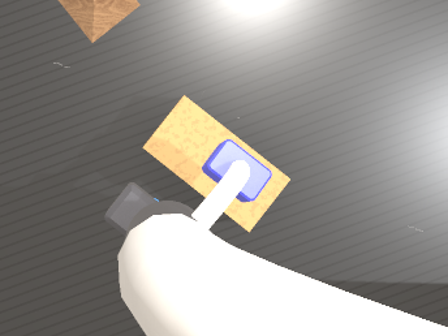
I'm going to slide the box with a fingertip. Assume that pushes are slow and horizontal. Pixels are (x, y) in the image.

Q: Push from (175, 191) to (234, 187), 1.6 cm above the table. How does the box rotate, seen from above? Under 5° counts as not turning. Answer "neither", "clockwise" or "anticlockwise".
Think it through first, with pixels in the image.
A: In the image, it goes mostly right.
The center of mass is at (213, 161).
The push's line passes below the center of mass.
Pushing right, below the center of mass, turns it counterclockwise.
Answer: anticlockwise
